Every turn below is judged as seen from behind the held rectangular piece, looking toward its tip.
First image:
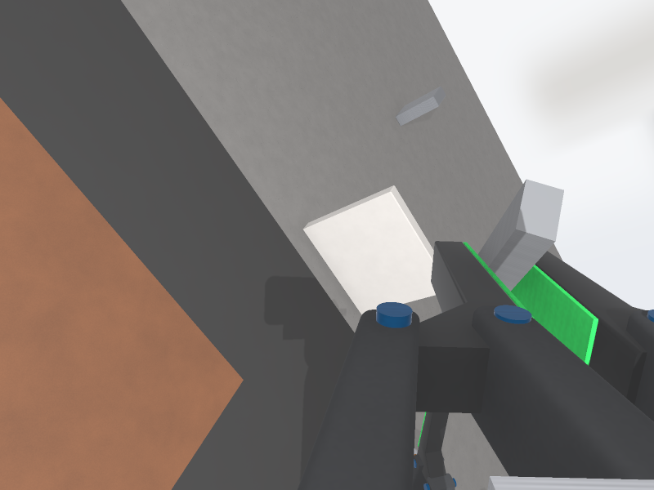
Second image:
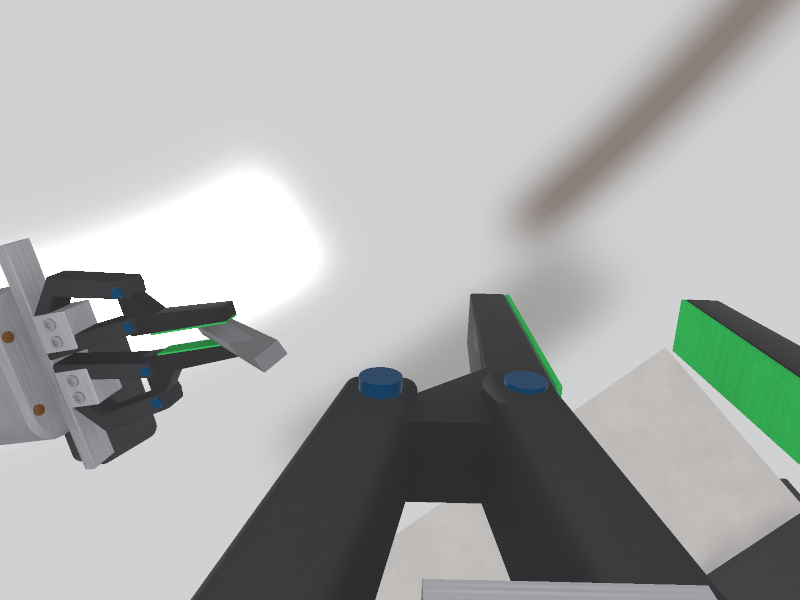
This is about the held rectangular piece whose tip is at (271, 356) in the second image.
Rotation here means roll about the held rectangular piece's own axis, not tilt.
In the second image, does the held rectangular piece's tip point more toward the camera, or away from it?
Toward
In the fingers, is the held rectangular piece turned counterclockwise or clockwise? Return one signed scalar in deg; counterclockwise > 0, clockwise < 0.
-18.5
